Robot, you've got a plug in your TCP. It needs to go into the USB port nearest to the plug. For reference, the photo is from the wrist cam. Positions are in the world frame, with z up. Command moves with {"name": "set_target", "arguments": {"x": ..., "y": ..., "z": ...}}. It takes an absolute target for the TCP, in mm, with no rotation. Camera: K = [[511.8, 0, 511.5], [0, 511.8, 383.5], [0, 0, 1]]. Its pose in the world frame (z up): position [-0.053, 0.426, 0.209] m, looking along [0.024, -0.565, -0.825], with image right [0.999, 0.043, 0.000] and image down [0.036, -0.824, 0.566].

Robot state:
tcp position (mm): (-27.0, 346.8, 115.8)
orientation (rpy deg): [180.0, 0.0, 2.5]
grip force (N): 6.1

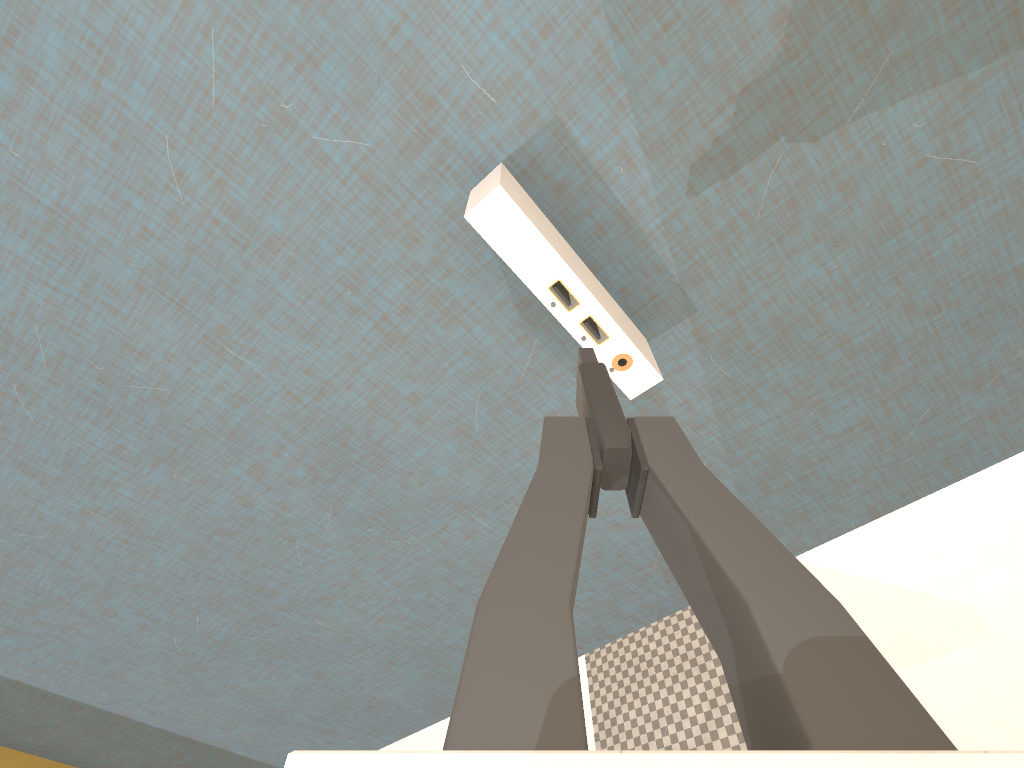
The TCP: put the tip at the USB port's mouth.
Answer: {"name": "set_target", "arguments": {"x": -29.8, "y": 349.8, "z": 72.7}}

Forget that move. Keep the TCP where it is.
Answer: {"name": "set_target", "arguments": {"x": -27.0, "y": 346.8, "z": 115.8}}
